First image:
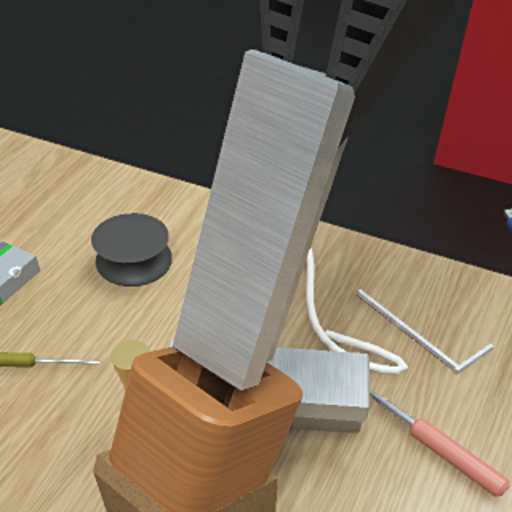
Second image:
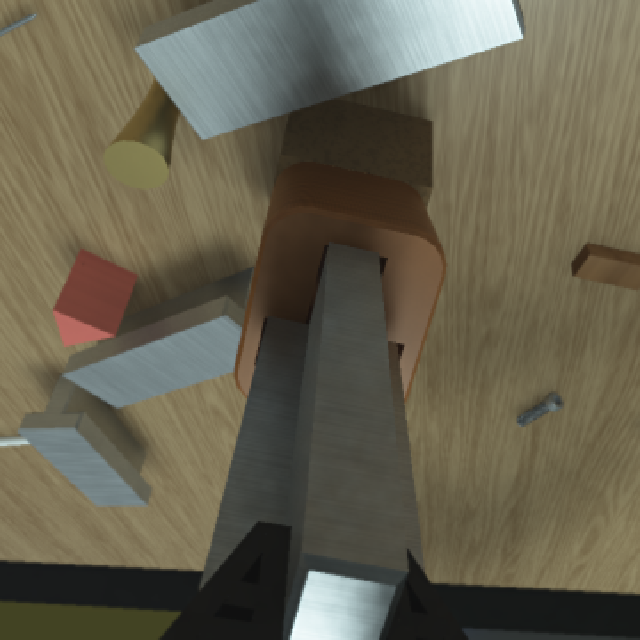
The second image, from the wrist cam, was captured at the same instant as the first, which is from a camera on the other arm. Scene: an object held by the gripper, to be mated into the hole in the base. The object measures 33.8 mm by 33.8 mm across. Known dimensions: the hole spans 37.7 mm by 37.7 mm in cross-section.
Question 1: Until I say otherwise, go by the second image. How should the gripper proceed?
Swing the object's rear end 2° to the right, pivoting on its tip. Move the object 4.8 mm further from the camera. Then slide it straight in.
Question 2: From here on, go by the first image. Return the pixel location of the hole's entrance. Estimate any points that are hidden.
[226, 373]
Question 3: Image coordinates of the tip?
[233, 362]
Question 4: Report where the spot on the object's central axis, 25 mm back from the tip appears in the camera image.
[252, 301]
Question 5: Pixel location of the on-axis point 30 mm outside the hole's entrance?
[250, 300]
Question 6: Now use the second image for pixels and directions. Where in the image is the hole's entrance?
[339, 316]
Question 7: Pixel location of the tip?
[338, 306]
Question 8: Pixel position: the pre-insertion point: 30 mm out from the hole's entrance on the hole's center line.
[341, 381]
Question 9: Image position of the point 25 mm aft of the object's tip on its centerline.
[336, 357]
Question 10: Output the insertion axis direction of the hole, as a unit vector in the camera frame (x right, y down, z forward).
[-0.05, -0.34, 0.94]
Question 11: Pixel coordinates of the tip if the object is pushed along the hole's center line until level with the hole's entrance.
[338, 300]
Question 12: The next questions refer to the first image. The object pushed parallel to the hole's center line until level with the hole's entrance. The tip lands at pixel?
[231, 369]
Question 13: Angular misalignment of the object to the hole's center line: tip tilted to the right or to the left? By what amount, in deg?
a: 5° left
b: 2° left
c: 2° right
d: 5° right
c
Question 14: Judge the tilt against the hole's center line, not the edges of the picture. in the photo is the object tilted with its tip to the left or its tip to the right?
right
